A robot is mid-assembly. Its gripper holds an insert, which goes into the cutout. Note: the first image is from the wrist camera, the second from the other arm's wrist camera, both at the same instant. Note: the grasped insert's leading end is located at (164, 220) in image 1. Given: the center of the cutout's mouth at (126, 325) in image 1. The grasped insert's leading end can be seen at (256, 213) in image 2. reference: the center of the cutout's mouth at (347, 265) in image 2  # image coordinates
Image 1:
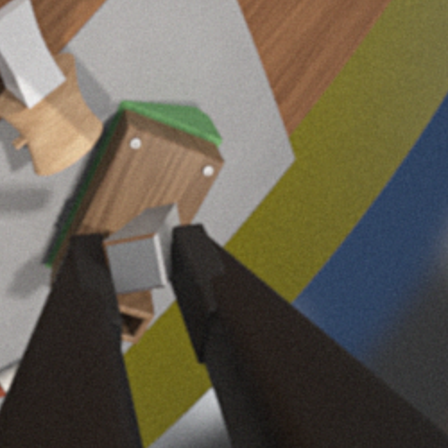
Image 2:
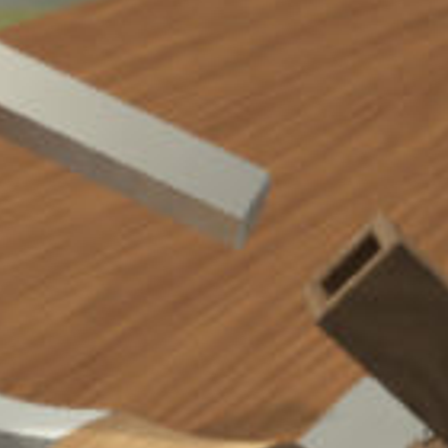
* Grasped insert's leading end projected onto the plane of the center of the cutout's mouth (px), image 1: (163, 216)
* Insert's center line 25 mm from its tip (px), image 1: (158, 228)

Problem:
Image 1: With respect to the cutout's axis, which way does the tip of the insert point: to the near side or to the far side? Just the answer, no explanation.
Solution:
Far side

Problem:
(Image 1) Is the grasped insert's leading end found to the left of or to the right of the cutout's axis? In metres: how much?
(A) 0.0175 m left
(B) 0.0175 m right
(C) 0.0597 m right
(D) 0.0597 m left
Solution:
B

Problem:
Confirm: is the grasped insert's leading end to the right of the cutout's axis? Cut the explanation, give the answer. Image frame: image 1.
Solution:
Yes

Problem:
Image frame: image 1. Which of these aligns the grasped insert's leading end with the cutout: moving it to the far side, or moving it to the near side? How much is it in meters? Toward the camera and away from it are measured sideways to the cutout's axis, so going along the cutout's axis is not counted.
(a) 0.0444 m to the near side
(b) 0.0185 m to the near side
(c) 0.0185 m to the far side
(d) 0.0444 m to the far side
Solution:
d
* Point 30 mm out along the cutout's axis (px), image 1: (130, 386)
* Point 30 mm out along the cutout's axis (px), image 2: (184, 109)
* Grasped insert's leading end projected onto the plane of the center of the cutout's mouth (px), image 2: (268, 223)

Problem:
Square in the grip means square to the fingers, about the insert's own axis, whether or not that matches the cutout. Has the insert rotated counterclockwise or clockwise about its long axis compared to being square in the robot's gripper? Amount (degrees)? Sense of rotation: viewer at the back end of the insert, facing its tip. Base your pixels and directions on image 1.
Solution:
Counterclockwise, 7°
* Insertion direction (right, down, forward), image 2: [0.66, 0.64, 0.39]

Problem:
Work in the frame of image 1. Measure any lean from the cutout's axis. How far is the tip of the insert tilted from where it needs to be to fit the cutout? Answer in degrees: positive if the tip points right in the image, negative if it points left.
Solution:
+7°

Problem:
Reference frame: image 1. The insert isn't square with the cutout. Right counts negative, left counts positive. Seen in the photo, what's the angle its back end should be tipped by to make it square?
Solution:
-7°
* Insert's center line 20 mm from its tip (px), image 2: (139, 156)
